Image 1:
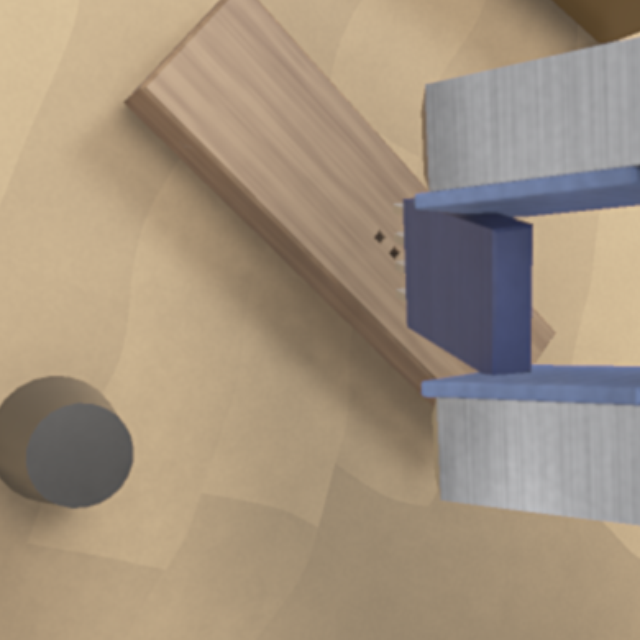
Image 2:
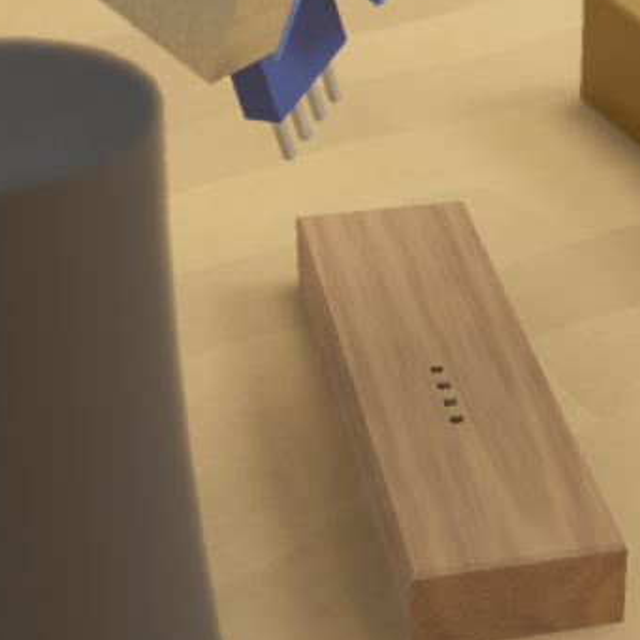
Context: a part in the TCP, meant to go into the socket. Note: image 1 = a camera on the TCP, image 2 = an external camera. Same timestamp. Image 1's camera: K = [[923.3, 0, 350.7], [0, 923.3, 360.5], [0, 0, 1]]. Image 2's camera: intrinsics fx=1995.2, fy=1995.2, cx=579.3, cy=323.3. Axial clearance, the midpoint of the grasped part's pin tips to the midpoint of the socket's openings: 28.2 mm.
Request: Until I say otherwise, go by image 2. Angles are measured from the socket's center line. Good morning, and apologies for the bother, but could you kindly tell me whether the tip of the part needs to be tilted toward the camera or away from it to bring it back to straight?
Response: Toward
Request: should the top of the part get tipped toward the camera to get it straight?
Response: no
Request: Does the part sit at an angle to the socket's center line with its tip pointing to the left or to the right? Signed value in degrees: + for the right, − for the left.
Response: 13
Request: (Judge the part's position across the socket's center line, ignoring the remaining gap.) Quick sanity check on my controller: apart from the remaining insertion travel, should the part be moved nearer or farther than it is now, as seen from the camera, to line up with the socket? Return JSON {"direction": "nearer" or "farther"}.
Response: {"direction": "nearer"}
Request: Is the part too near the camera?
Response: No
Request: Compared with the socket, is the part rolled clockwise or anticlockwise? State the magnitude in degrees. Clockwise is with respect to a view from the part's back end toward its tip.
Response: Clockwise, 39°
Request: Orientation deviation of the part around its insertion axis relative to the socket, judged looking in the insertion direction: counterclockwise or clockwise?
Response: clockwise
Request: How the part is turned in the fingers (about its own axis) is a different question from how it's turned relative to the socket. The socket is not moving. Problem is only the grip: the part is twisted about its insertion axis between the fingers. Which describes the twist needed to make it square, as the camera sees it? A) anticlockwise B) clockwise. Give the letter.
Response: B
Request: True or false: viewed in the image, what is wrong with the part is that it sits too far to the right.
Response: False
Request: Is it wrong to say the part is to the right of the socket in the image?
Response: Yes
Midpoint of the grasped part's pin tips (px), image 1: [398, 251]
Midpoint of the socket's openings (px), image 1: [401, 260]
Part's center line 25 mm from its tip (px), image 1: [506, 301]
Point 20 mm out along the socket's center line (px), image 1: [476, 252]
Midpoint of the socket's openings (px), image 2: [446, 393]
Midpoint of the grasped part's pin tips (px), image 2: [313, 128]
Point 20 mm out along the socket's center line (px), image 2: [445, 236]
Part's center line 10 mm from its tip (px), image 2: [288, 51]
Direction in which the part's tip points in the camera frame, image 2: [0.18, 0.74, 0.65]
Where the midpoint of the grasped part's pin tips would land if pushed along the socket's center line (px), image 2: [322, 348]
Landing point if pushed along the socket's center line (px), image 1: [302, 263]
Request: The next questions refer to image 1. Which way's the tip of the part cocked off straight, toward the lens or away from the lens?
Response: Away
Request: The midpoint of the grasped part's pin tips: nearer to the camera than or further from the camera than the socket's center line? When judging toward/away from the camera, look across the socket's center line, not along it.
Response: Nearer
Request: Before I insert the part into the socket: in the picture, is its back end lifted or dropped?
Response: Dropped
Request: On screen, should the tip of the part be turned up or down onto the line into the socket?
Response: down
